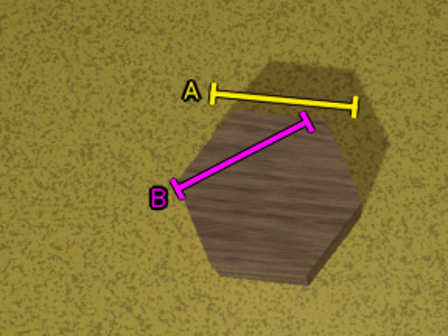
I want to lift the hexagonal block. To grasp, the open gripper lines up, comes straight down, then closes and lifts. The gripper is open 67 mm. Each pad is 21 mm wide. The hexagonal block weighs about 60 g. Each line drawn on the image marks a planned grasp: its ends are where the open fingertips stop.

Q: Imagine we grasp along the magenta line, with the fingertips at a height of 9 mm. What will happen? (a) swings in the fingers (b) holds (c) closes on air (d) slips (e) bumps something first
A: e
